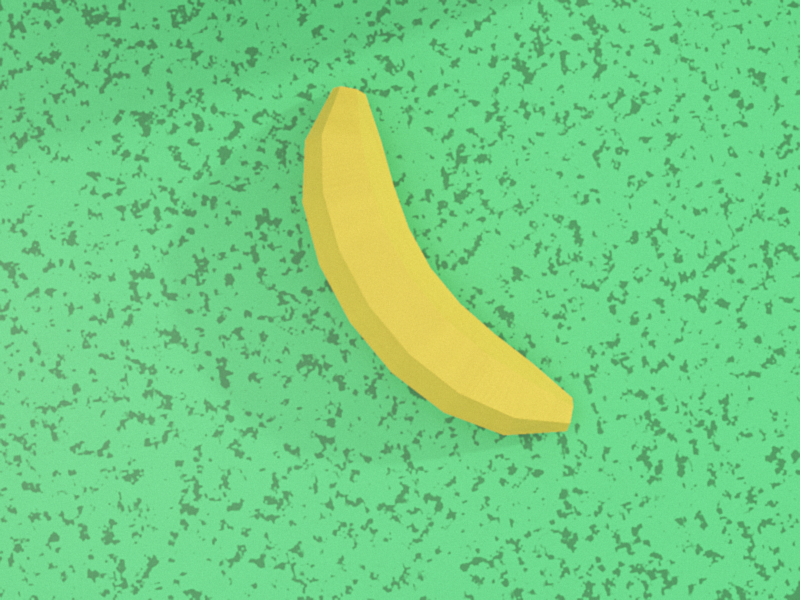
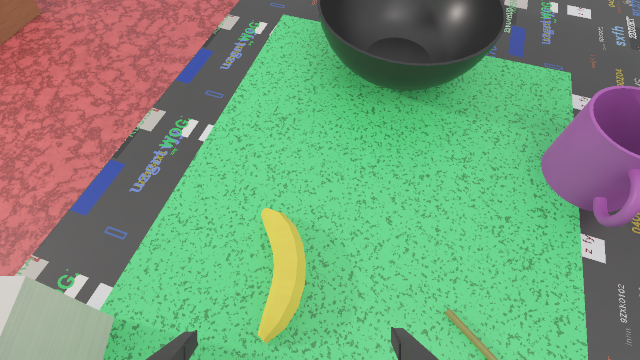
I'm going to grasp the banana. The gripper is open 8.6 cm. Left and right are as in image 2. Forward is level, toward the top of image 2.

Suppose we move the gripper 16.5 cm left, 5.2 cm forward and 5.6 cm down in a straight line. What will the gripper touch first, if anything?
The tall block
